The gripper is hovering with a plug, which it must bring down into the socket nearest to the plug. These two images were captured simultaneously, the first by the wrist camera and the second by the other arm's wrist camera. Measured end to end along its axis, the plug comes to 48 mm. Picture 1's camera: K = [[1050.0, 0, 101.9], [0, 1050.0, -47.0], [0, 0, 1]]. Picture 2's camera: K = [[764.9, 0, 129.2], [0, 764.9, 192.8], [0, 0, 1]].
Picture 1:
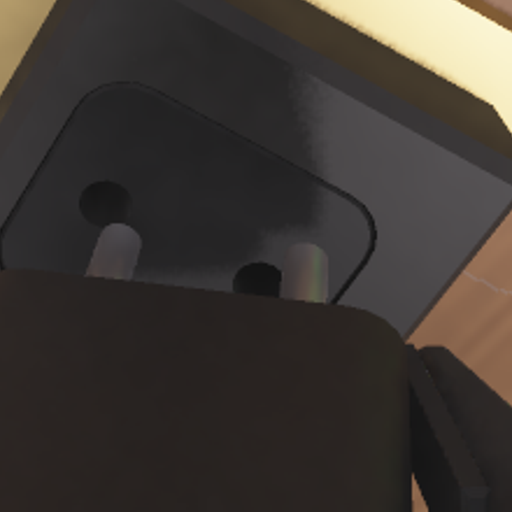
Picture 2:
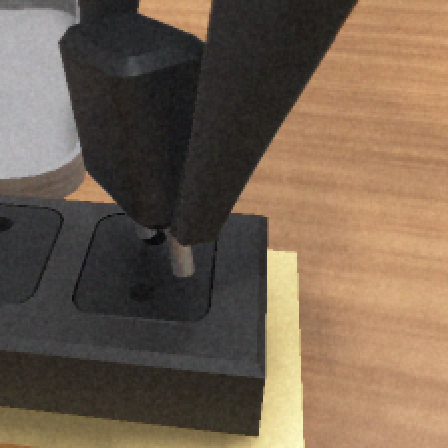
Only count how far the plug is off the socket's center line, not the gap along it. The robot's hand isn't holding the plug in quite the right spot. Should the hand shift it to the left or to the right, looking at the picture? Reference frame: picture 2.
It should shift it to the left.
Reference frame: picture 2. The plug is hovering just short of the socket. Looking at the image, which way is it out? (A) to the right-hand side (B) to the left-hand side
A
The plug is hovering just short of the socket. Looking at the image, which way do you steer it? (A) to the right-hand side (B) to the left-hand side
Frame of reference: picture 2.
B
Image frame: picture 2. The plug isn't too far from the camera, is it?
No, it isn't.
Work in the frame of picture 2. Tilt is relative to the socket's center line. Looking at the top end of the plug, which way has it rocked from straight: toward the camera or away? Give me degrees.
Away from the camera, 7.4°
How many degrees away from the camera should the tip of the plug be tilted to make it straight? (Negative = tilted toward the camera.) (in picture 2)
7.4°
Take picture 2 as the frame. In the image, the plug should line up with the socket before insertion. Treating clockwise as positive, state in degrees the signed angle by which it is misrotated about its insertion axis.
-31.8°
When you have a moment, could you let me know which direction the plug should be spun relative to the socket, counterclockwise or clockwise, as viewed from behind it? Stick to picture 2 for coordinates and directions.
Clockwise
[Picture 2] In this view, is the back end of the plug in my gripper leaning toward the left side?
Yes
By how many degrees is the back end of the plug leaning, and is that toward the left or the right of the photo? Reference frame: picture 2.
9.0°, toward the left.
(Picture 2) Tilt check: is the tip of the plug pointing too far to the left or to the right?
right
